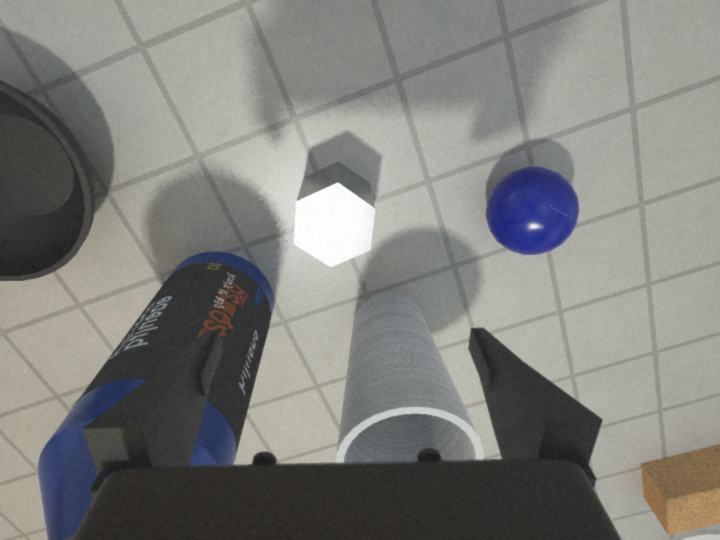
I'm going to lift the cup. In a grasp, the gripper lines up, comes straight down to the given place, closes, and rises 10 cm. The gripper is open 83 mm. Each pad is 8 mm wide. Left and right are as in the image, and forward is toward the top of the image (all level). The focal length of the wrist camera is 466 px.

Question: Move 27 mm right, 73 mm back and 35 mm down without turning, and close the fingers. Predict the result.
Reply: It's held firmly, and lifts cleanly.

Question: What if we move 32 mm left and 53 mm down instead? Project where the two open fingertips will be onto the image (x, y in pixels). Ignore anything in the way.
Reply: [175, 271] and [366, 269]

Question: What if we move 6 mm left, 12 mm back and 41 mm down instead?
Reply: [234, 309] and [429, 307]
